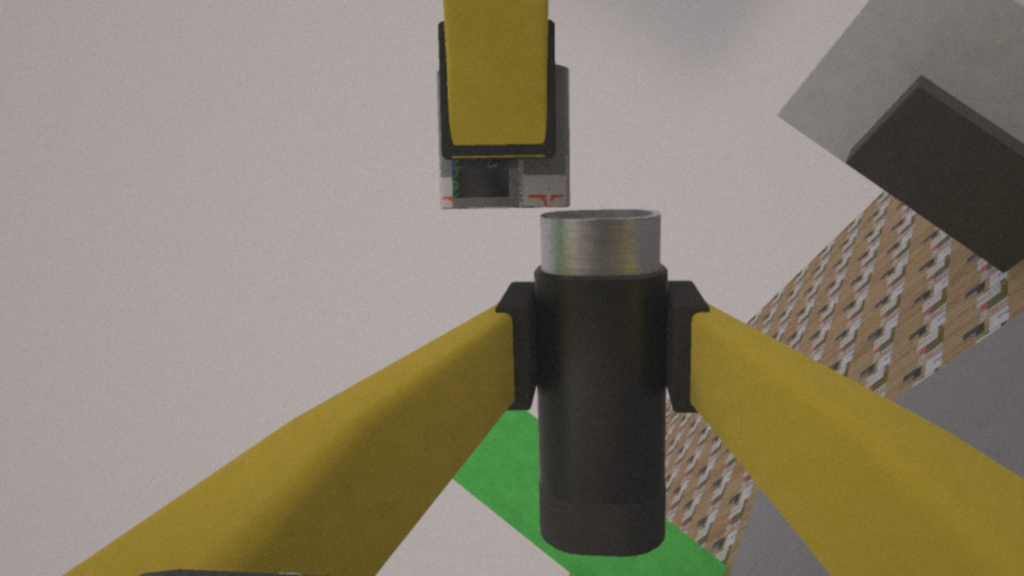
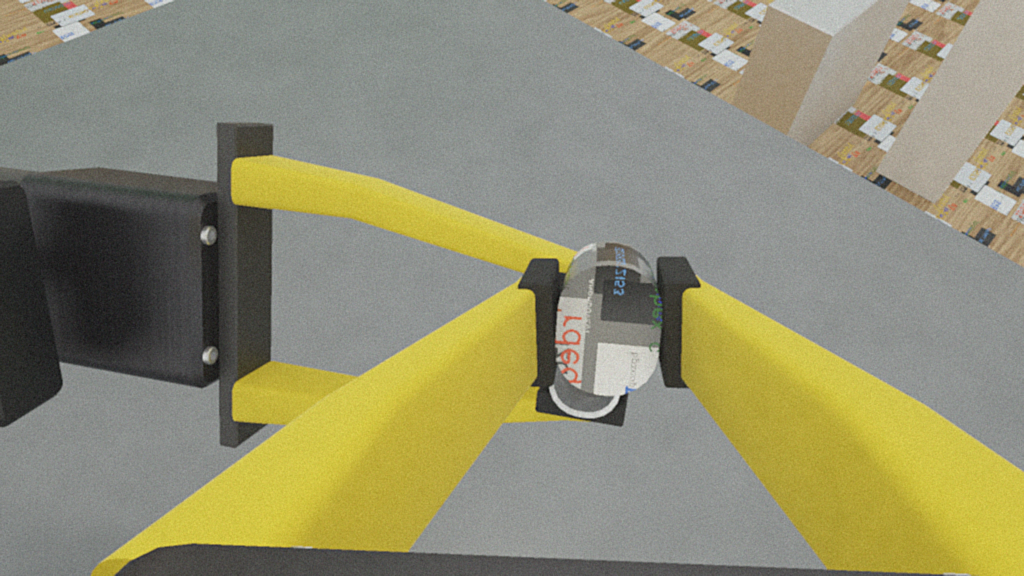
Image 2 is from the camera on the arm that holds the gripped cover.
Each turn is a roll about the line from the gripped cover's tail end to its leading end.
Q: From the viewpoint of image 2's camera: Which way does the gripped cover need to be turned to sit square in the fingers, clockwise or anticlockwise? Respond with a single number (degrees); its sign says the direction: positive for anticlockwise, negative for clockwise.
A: 5.3

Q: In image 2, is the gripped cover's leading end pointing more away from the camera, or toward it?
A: away
